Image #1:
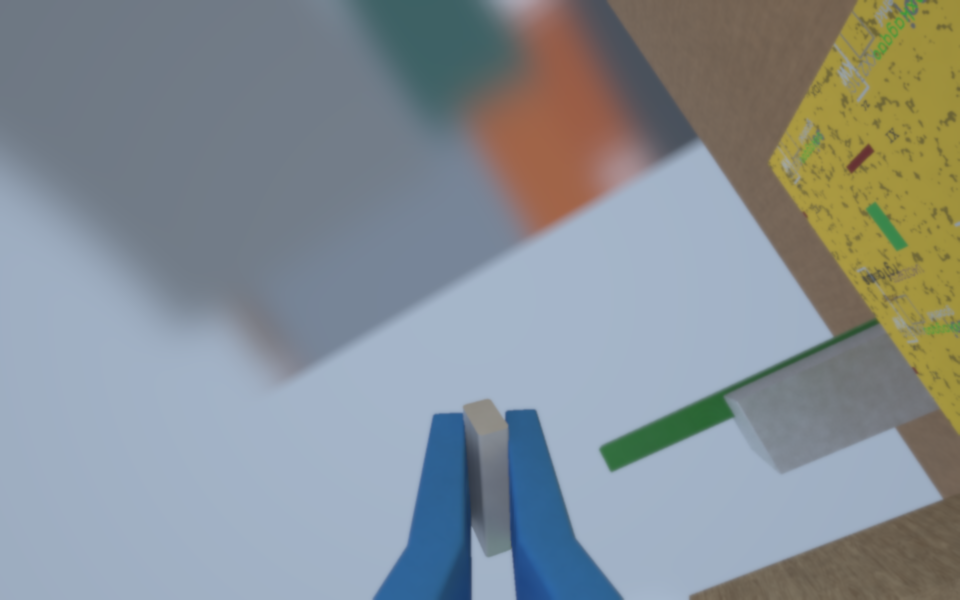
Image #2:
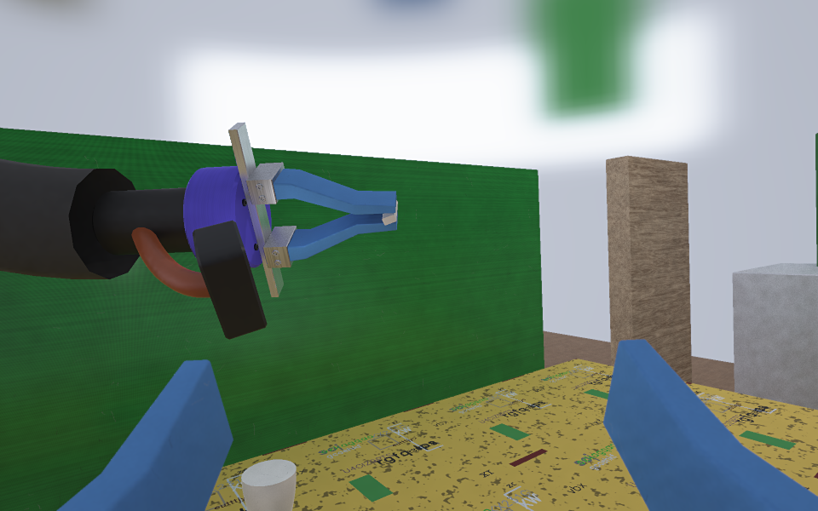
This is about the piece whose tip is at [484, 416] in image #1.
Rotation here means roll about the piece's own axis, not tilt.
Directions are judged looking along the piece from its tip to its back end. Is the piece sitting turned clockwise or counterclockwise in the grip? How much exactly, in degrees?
19 degrees counterclockwise
